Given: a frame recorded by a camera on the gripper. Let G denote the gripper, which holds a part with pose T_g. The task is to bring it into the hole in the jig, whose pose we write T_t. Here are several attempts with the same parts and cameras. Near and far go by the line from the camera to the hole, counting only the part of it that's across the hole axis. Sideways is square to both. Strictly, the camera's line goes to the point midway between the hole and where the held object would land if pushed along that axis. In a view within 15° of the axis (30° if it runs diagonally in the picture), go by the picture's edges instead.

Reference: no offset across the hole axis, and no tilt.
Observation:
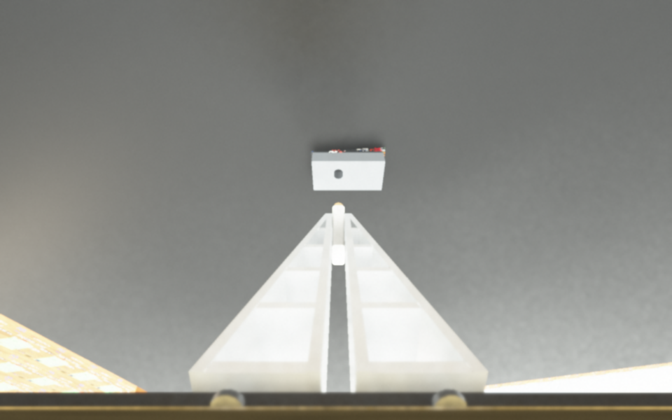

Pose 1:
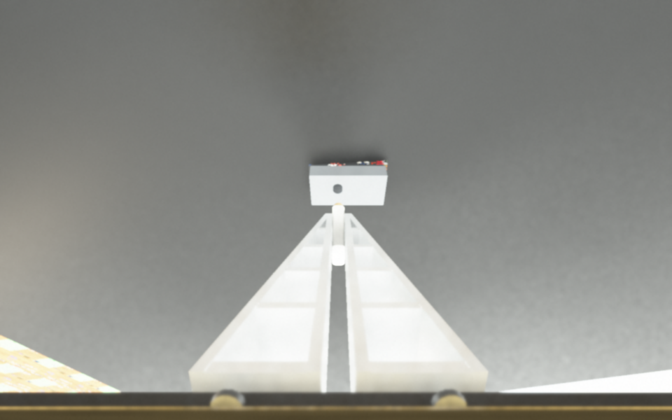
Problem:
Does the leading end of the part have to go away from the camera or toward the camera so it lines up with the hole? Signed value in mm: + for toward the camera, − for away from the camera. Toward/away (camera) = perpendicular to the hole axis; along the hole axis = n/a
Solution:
0

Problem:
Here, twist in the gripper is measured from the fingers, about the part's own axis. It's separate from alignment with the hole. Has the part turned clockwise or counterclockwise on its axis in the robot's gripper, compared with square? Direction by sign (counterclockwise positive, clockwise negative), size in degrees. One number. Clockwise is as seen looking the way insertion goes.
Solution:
0

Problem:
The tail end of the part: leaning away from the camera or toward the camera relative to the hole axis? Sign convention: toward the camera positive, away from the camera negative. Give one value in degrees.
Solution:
-1
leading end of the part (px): (338, 206)
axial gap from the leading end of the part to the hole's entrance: 15 mm

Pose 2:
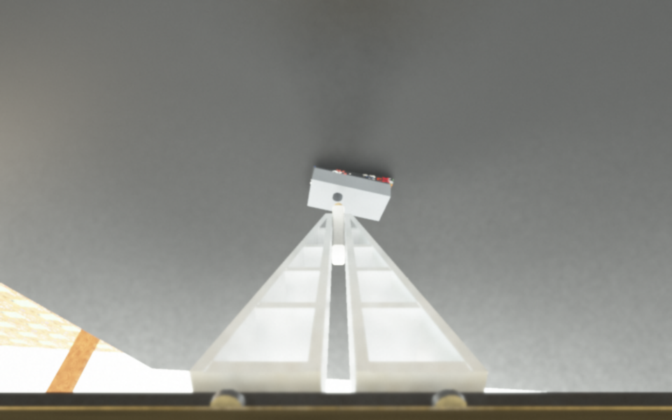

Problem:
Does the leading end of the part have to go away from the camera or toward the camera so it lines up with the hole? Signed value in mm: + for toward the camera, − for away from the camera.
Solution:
0

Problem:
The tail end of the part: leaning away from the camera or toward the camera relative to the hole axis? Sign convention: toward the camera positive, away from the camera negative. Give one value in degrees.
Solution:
6
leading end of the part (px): (338, 206)
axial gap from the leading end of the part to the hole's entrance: 7 mm

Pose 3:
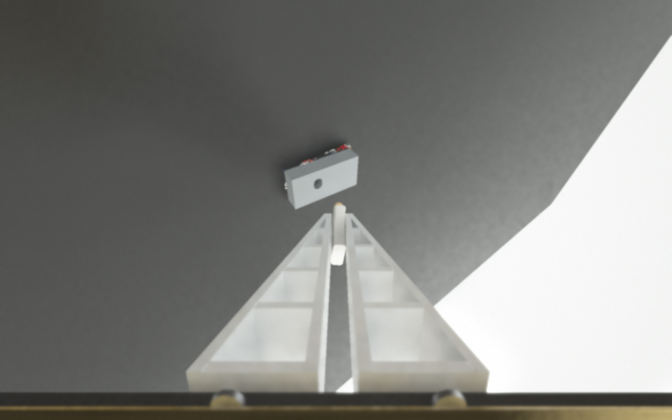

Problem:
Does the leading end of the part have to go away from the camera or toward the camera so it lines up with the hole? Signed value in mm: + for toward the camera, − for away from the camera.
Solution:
1

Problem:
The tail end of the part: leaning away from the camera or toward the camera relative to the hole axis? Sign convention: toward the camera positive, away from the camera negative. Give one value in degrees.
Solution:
18
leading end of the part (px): (338, 206)
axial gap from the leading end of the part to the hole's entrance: 21 mm

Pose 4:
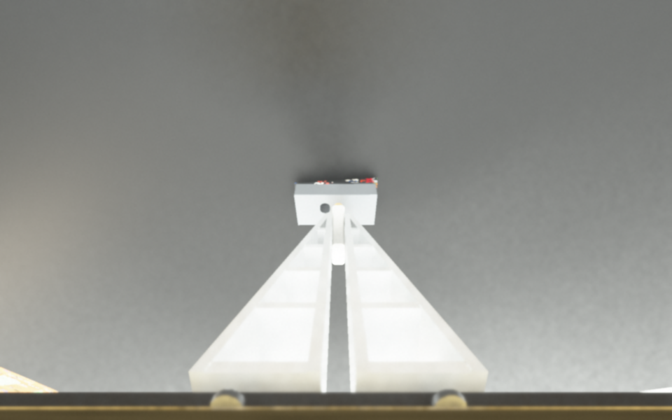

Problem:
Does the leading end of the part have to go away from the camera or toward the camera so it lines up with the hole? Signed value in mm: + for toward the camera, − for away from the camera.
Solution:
-1

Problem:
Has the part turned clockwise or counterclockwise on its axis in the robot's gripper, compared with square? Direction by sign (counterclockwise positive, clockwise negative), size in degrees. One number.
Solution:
0

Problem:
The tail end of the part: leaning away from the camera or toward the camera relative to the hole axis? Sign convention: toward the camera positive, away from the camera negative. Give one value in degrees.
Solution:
0
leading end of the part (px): (338, 207)
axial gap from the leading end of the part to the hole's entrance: 0 mm

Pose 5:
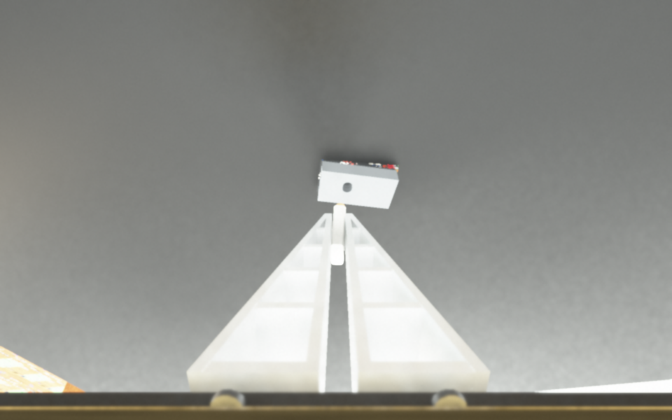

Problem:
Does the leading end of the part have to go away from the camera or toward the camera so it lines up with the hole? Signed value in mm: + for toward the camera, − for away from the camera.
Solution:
2

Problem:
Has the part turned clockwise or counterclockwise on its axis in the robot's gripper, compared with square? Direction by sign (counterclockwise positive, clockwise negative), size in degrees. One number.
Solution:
0

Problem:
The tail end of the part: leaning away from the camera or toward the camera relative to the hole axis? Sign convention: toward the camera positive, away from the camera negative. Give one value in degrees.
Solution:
1
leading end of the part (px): (340, 207)
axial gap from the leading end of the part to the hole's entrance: 14 mm

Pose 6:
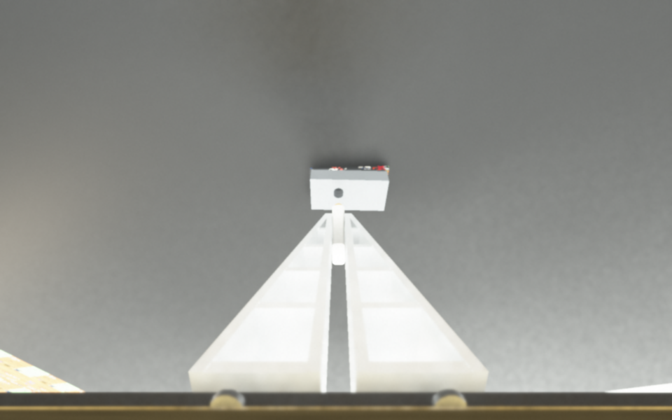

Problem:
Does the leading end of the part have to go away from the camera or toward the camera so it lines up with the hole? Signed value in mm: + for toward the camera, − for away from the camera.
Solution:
0

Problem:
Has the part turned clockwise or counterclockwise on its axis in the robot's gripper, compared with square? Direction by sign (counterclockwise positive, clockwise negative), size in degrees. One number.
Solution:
1

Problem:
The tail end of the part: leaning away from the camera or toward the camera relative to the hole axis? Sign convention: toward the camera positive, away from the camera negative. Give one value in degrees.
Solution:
0
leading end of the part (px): (338, 207)
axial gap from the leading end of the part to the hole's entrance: 12 mm

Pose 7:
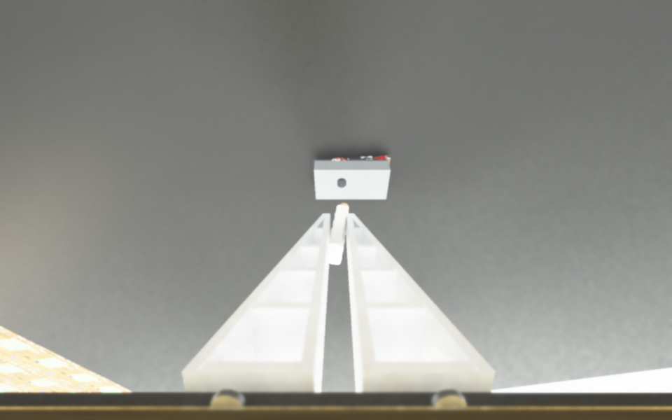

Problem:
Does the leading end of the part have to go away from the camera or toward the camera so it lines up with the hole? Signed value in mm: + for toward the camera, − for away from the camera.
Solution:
1

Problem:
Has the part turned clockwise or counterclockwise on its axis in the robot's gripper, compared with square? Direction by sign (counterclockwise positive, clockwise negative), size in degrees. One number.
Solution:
-1

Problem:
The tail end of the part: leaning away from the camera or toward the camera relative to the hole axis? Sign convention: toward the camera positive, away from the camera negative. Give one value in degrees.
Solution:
1
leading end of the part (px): (344, 207)
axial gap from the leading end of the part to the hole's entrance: 20 mm
